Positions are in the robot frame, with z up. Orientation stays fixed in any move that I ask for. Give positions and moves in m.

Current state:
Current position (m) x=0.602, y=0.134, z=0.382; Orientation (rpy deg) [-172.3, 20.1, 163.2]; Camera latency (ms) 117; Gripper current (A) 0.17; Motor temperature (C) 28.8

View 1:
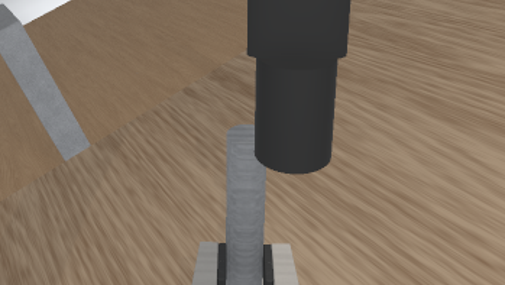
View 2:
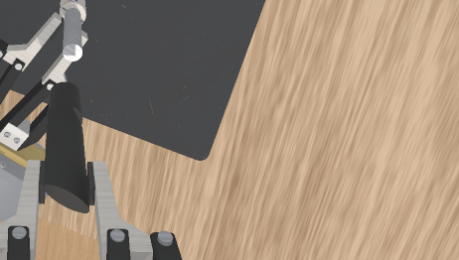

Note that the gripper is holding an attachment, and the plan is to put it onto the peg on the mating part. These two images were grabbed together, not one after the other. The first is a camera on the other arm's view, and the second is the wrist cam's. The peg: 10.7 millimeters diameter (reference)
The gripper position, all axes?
x=0.602, y=0.134, z=0.382
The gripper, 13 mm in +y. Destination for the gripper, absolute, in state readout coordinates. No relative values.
x=0.602, y=0.147, z=0.382
